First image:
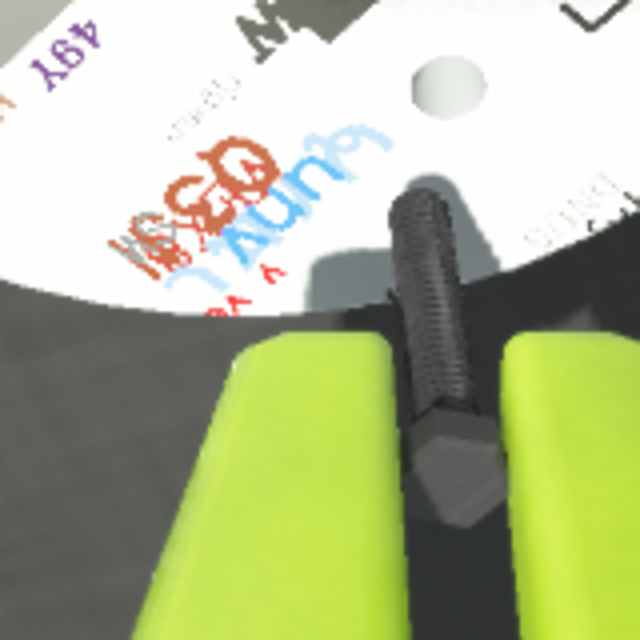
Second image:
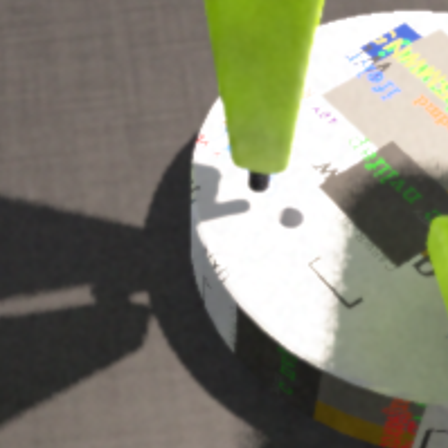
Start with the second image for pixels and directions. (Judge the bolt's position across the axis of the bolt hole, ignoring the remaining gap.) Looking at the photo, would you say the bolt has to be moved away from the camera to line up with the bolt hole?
No

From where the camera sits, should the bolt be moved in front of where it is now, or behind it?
in front

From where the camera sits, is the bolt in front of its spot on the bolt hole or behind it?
behind

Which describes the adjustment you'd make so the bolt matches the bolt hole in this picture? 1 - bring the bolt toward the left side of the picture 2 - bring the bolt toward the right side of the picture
2
